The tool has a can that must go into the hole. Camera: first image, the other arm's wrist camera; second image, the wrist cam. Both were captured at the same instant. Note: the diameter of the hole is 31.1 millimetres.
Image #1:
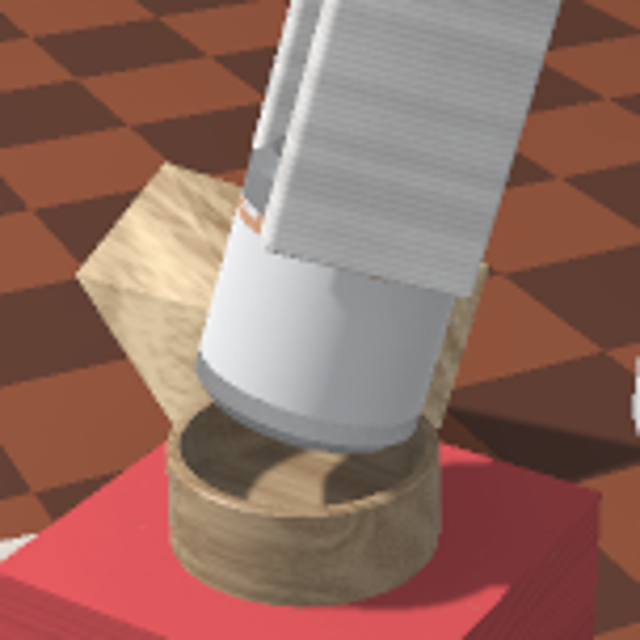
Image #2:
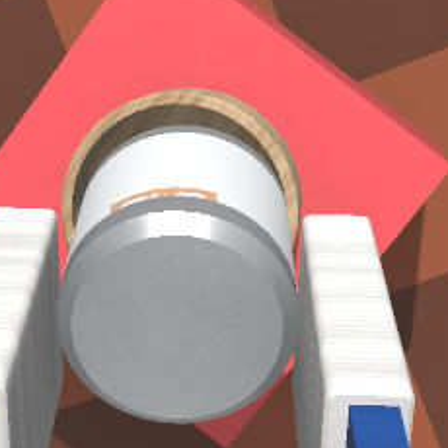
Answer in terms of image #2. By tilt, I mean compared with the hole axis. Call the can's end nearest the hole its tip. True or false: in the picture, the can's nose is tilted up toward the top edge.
True
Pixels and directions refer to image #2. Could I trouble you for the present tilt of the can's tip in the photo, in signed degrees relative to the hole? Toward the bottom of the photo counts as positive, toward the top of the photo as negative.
-16°
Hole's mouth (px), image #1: (303, 440)
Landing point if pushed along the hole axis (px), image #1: (302, 434)
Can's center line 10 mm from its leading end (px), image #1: (322, 335)
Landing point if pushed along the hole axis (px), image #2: (188, 212)
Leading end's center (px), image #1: (301, 408)
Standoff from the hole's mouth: 0.0038 m
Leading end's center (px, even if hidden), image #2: (185, 216)
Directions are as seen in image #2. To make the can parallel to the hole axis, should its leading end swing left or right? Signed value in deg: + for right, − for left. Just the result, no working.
6
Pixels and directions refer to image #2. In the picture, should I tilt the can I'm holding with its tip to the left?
No
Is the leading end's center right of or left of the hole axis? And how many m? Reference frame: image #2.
0.0016 m right
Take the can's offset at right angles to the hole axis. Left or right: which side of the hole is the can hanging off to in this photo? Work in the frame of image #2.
right
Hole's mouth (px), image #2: (177, 212)
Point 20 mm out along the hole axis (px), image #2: (156, 235)
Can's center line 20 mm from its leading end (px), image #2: (180, 283)
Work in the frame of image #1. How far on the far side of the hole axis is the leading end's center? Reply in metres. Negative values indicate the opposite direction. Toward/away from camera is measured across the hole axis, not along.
0.0016
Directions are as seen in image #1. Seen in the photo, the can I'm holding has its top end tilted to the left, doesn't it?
No
